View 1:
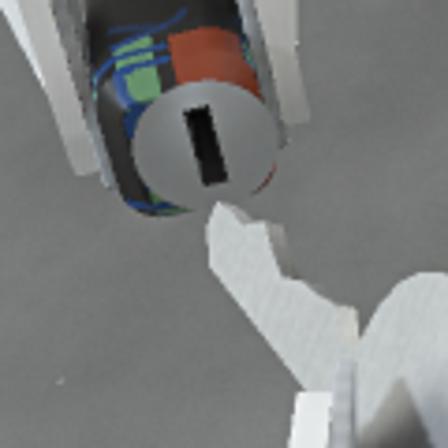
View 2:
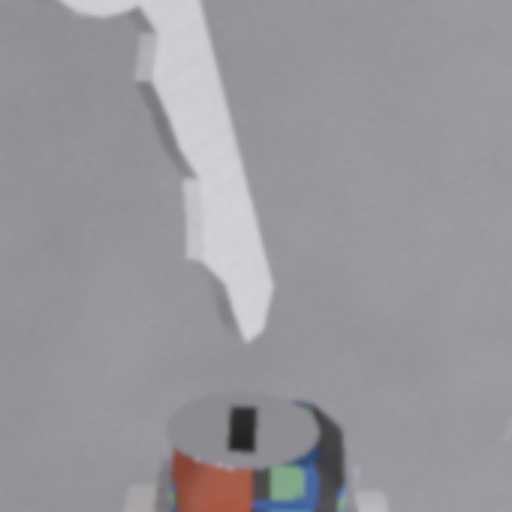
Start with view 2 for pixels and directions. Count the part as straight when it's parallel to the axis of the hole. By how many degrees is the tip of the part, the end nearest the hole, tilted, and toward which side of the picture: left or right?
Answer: 15° to the right
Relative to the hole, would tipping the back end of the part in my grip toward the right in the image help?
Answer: Yes
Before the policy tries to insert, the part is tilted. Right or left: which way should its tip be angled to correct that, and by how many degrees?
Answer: Left, 15 degrees
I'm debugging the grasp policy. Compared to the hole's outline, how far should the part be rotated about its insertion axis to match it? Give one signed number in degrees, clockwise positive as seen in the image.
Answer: -36°
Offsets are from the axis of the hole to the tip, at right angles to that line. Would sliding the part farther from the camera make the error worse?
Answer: Yes
